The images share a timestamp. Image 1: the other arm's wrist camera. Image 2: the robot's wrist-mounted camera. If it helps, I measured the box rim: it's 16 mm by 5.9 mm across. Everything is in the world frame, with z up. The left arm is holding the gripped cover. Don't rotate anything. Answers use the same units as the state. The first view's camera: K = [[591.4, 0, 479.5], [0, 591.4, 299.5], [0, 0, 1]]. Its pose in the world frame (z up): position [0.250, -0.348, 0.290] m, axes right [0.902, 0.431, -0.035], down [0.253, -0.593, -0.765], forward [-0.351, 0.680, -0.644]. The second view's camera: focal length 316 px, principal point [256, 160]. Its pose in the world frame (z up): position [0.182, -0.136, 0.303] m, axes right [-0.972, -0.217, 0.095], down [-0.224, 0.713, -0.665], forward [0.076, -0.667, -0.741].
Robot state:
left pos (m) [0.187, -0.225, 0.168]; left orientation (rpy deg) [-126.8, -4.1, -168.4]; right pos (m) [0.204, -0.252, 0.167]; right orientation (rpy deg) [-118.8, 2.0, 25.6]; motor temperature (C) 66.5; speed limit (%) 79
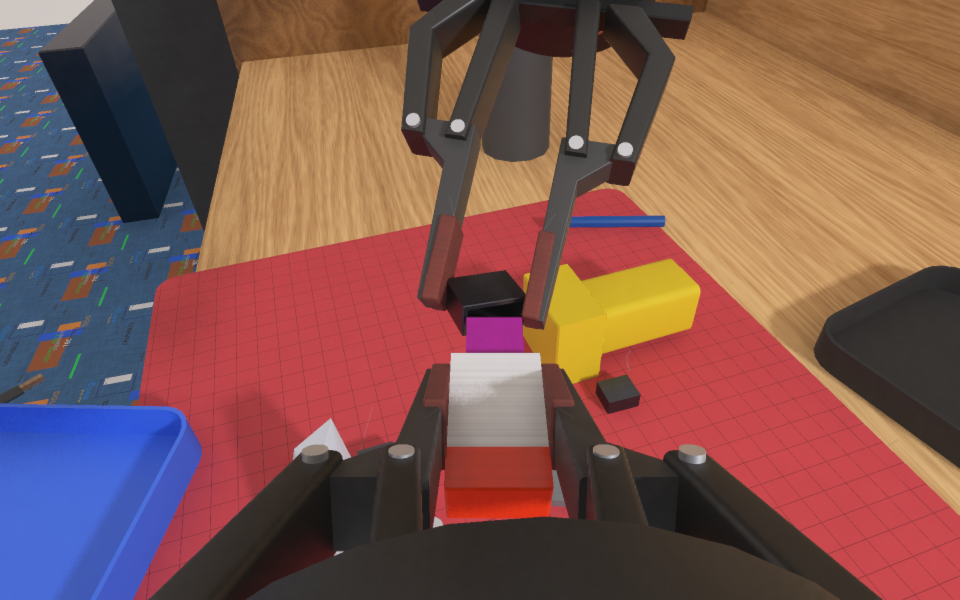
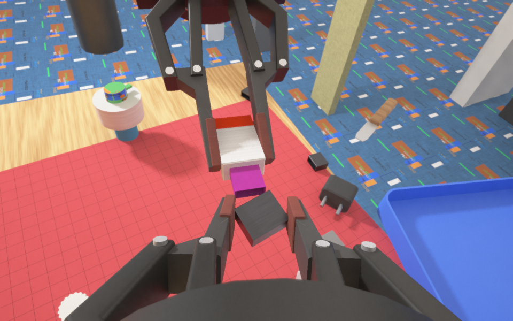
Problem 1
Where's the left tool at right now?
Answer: [0.187, -0.225, 0.168]

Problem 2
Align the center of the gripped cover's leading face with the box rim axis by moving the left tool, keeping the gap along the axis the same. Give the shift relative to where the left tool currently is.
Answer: [0.000, 0.000, 0.002]
